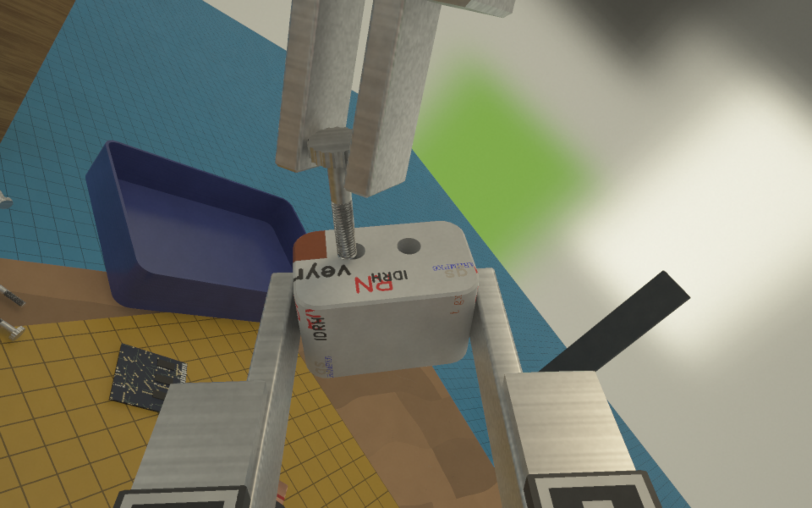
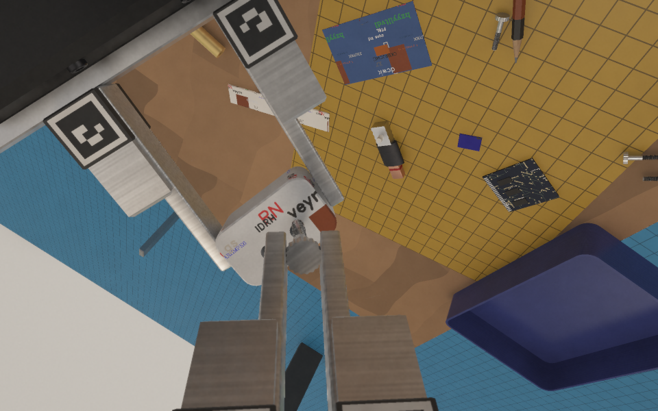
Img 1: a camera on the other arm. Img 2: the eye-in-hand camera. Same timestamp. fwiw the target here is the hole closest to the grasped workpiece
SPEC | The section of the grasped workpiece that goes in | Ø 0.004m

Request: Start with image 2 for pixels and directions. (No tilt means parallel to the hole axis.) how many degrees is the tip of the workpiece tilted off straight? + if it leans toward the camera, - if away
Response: +3°
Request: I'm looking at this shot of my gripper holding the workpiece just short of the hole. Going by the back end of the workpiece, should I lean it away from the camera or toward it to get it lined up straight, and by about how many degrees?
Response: Toward the camera, 3°
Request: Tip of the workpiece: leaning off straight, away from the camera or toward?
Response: Toward
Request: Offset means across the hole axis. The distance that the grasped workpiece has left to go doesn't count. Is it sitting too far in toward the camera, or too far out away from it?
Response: Too far in toward the camera
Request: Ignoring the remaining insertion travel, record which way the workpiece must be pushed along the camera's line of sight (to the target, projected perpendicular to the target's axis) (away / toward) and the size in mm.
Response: Away, 2.2 mm
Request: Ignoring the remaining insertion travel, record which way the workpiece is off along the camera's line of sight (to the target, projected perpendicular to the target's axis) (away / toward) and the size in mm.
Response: Toward, 2.2 mm
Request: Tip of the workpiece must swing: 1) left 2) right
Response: 2
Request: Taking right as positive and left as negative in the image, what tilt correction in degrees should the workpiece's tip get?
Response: 4°
